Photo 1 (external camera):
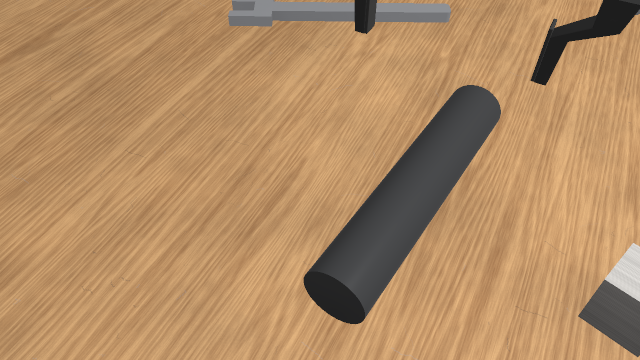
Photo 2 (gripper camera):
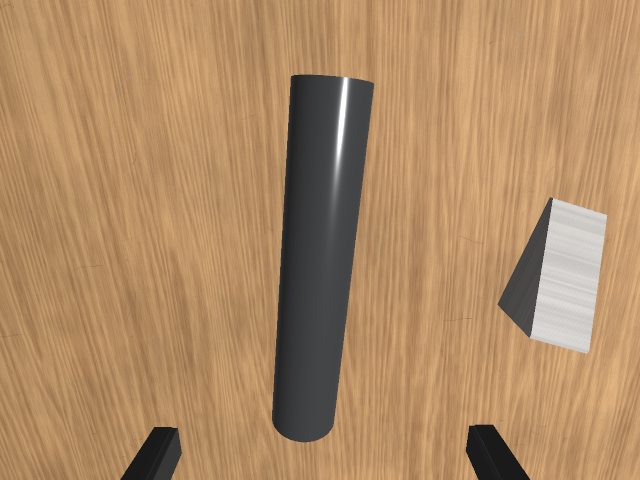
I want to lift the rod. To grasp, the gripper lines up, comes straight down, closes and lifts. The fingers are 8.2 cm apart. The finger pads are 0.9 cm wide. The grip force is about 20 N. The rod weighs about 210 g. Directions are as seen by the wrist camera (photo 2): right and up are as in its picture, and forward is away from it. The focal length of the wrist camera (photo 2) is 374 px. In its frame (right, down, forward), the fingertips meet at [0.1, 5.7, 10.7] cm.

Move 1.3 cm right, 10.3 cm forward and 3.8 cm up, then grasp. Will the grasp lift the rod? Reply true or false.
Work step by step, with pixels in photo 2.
Open fingertips: [271, 274] and [417, 272]
Their height above the table: 1.6 cm
Way in: clear.
The fingers overlap it by 2.3 cm from their tips.
Width at the pads: 3.9 cm
Once gripped, the pads press on it about 5° from head-on.
Weight: about 210 g
Center of mass: [315, 273], 0.2 cm horizontally from the middle of where it's gripped
The pads can hold that.
Answer: true
